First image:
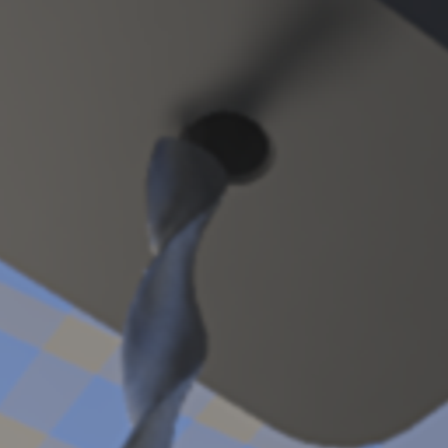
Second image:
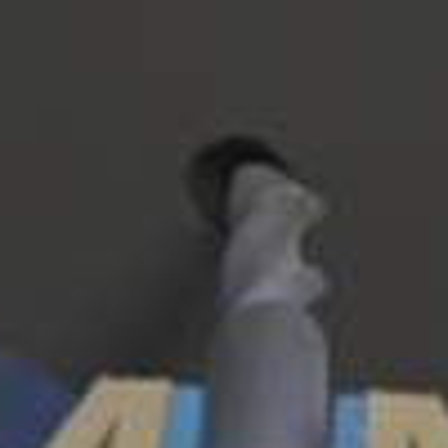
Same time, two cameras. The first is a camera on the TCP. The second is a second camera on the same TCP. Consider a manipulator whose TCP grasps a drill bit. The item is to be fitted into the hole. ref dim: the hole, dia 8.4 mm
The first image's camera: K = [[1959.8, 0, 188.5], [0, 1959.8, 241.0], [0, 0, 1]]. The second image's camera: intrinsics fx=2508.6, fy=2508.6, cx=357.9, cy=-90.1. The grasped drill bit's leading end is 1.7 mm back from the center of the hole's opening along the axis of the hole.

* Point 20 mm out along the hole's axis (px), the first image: (200, 292)
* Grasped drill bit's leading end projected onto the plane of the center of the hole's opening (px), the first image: (192, 145)
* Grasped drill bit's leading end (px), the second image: (276, 196)
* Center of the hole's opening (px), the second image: (236, 188)
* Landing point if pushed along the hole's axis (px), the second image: (276, 188)

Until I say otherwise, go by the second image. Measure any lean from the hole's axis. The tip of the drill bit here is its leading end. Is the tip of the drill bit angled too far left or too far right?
Too far right

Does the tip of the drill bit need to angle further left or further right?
Further left
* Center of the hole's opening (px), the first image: (226, 148)

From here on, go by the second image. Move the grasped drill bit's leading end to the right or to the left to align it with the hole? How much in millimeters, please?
Left, 3.4 mm

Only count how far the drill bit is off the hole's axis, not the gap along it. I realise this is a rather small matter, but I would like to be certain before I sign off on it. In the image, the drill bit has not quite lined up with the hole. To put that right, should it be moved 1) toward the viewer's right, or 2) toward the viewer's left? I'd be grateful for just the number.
2
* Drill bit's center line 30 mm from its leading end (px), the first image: (157, 408)

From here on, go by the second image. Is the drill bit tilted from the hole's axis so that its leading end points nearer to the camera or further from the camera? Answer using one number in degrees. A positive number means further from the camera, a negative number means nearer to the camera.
6
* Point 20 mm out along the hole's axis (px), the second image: (237, 288)
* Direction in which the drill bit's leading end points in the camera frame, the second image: [-0.02, -0.17, 0.99]
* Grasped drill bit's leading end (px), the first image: (190, 157)

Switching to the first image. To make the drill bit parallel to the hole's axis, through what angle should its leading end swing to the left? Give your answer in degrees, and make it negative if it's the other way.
-3

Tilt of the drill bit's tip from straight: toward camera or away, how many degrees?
Toward, 6°

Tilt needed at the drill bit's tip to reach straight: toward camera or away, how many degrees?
Away, 6°
